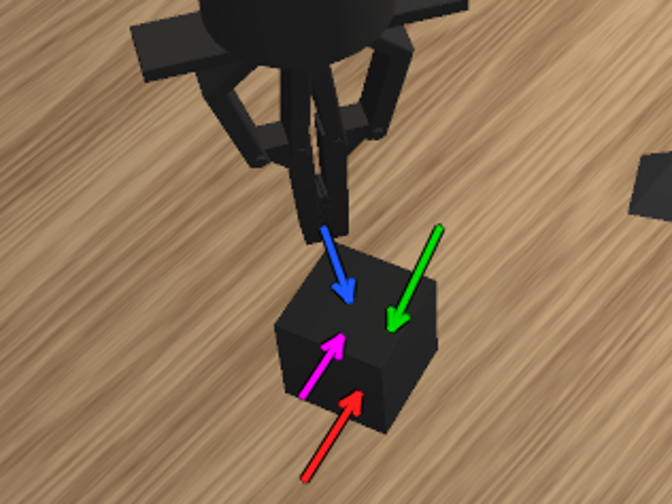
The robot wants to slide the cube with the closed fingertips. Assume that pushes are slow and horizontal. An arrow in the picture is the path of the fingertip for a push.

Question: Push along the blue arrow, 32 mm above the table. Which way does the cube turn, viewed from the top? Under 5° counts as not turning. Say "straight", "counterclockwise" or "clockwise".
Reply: straight
